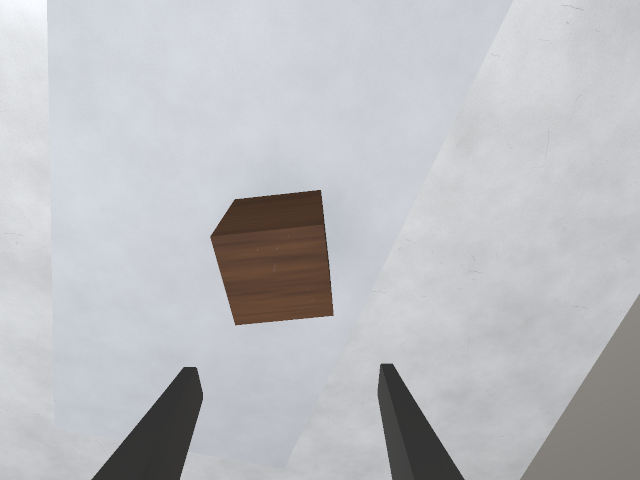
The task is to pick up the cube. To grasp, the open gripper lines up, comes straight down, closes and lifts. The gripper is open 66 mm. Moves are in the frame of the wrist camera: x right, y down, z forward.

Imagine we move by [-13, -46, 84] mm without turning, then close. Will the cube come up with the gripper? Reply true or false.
true

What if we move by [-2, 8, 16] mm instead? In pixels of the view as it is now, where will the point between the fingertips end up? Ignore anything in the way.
[288, 381]

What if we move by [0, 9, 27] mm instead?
[295, 373]

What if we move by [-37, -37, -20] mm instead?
[163, 287]

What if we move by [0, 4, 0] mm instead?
[289, 391]
